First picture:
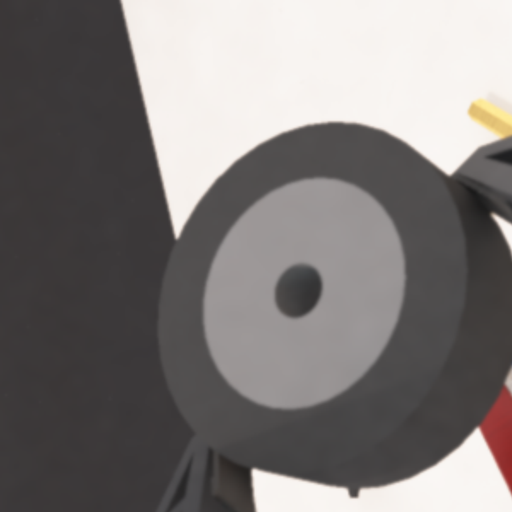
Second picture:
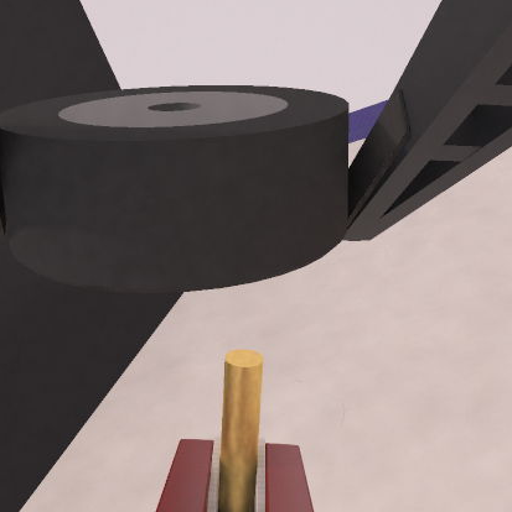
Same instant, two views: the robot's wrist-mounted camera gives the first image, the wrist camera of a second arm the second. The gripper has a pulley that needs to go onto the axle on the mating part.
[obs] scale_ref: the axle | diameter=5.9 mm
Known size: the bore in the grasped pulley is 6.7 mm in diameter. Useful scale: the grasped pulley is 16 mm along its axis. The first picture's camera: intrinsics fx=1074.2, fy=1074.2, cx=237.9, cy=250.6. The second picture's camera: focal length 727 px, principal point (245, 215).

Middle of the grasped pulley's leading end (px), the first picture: (365, 322)
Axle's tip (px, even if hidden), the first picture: (449, 277)
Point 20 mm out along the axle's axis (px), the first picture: (394, 229)
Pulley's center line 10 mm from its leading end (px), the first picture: (324, 303)
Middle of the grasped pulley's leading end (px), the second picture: (181, 230)
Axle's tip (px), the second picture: (244, 357)
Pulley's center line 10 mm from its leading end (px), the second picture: (177, 154)
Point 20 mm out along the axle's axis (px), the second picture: (250, 233)
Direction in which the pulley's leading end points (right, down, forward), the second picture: [0.03, 0.96, 0.29]
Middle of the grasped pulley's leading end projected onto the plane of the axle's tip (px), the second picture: (177, 390)
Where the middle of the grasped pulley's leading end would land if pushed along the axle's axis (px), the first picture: (435, 368)
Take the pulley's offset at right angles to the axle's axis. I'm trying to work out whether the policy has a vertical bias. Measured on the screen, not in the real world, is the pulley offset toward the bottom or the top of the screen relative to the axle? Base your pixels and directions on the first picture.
Bottom
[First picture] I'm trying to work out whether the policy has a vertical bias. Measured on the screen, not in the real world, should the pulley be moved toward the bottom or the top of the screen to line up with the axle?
Top
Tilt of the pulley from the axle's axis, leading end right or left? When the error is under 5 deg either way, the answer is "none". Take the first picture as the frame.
none
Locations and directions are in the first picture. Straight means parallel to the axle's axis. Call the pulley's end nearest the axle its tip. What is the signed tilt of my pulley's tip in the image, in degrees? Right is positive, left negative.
4°
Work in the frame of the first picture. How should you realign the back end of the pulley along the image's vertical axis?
Tilt it up
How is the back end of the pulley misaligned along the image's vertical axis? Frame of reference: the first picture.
Tilted down
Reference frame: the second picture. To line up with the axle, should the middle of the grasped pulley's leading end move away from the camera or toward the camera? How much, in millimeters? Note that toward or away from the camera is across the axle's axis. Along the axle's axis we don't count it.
10.3 mm away
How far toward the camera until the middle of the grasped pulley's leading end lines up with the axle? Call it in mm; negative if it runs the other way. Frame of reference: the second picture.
-10.3
